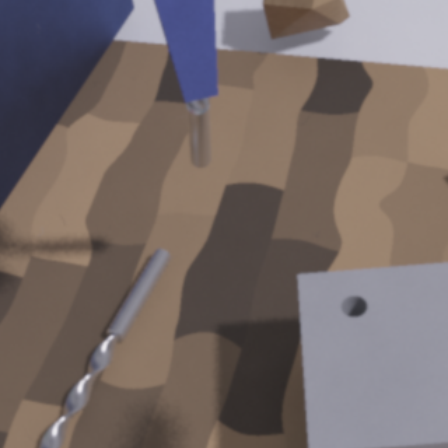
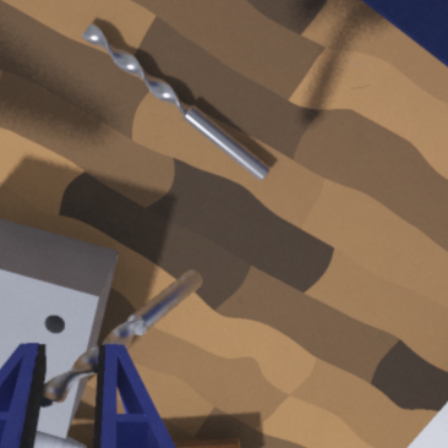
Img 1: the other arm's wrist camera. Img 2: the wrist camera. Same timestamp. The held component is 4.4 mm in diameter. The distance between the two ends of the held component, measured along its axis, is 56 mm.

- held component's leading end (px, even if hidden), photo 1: (200, 159)
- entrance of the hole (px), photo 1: (354, 306)
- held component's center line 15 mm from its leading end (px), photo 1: (199, 127)
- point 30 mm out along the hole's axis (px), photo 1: (350, 203)
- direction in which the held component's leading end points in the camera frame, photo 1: [-0.08, 0.41, 0.91]
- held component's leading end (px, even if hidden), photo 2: (194, 278)
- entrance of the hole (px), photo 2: (54, 324)
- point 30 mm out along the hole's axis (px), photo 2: (22, 386)
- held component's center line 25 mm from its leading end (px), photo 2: (136, 325)
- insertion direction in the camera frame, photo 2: [0.17, -0.46, 0.87]
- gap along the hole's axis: 14.5 mm
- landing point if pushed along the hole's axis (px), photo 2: (199, 253)
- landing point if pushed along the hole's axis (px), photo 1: (208, 206)
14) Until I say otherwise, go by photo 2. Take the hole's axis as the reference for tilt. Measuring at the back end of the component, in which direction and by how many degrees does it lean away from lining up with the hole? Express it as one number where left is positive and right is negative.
+20°
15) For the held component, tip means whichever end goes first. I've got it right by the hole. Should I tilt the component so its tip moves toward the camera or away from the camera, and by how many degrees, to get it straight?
Tip away from the camera, 8°
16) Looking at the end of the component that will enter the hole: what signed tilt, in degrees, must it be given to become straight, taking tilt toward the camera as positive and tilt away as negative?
-8°
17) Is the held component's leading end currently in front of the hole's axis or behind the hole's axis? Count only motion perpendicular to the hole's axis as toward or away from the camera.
in front
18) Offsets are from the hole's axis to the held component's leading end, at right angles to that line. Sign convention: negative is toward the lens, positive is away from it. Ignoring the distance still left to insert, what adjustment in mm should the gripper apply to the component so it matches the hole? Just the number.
31.7
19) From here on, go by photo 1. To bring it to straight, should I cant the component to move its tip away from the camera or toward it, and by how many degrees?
Tip toward the camera, 21°
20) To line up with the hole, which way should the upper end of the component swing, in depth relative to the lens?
Away from the lens
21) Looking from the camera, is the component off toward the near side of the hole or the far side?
Far side
